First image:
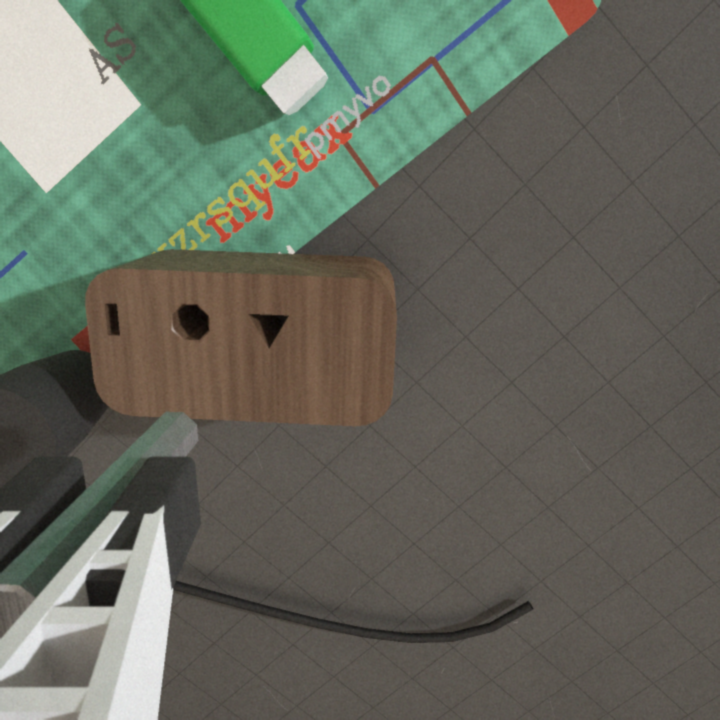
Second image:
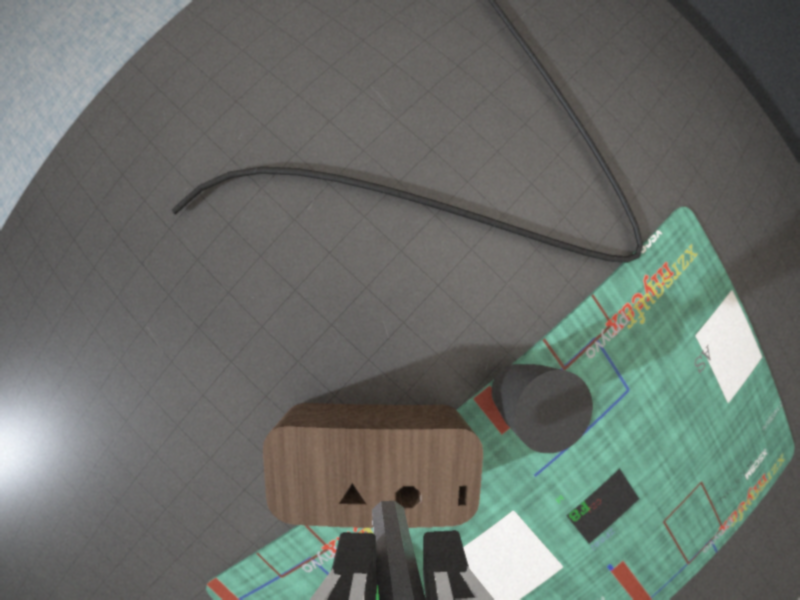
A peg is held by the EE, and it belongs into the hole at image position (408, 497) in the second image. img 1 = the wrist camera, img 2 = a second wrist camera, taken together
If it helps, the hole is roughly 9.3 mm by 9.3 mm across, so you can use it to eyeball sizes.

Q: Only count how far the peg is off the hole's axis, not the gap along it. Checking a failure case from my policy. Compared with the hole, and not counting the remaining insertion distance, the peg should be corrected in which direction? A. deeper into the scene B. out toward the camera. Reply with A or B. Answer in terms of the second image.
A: A
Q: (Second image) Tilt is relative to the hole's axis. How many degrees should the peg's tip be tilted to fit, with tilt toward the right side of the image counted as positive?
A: 2°
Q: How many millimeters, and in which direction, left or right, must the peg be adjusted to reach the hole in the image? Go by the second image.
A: 6.9 mm, right
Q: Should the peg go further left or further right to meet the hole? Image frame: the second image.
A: right
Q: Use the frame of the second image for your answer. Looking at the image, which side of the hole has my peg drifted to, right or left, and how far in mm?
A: Left, 6.9 mm
